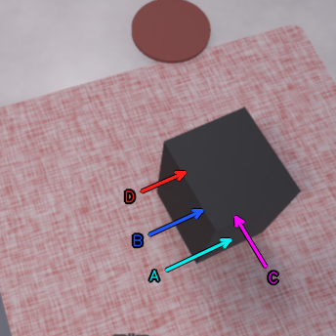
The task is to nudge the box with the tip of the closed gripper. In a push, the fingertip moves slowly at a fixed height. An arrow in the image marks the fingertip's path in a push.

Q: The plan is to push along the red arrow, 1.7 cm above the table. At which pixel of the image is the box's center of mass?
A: [218, 191]

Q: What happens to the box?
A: It slides, and turns clockwise by about 15° (seen from above).
